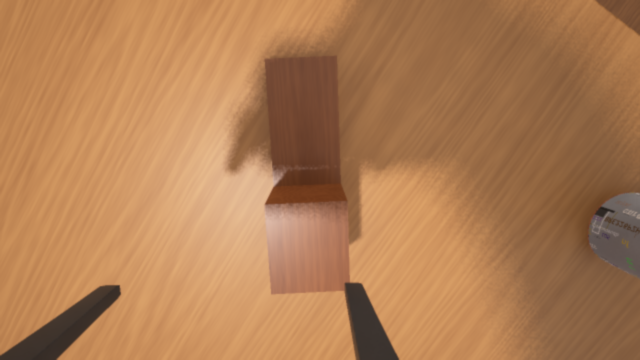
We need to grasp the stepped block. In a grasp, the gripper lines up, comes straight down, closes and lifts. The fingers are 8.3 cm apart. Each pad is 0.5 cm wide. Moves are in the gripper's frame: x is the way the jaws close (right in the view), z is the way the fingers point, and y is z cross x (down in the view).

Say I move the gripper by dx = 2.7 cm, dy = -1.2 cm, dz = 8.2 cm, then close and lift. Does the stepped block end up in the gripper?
Yes.
